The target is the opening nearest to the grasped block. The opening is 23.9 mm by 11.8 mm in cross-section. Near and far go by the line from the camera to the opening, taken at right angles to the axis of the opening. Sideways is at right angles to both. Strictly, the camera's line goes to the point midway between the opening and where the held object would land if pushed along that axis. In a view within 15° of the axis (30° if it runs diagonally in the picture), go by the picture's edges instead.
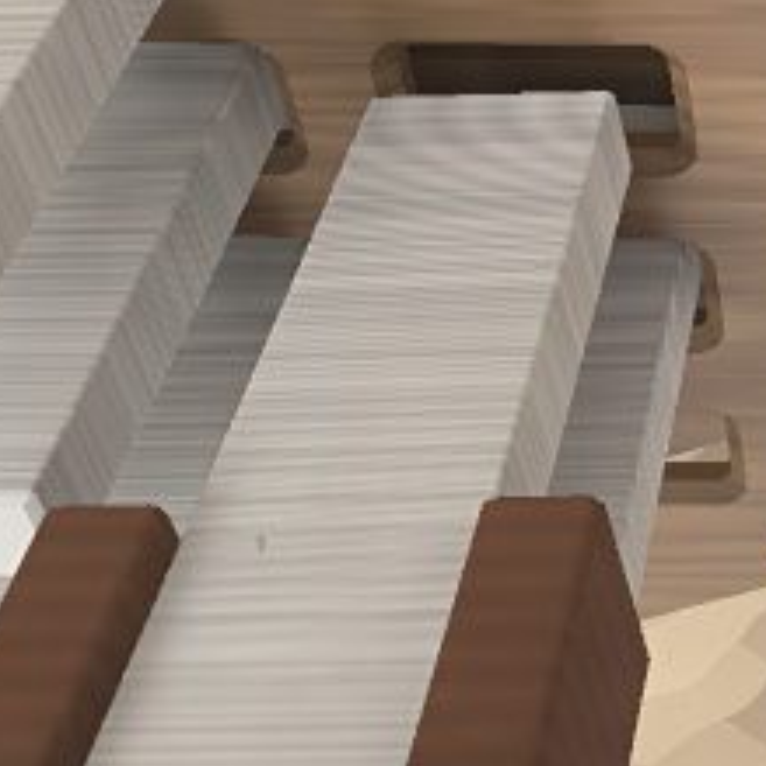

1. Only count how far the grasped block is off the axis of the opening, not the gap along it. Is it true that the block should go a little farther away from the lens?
No
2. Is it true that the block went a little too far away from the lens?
Yes
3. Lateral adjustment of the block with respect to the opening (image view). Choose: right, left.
Right
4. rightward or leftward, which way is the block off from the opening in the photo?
leftward
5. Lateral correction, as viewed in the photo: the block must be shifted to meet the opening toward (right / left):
Right
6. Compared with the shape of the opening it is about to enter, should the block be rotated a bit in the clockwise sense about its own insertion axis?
Yes
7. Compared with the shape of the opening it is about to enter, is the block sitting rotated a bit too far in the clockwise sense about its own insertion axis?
No
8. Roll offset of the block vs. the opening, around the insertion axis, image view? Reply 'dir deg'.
ccw 3
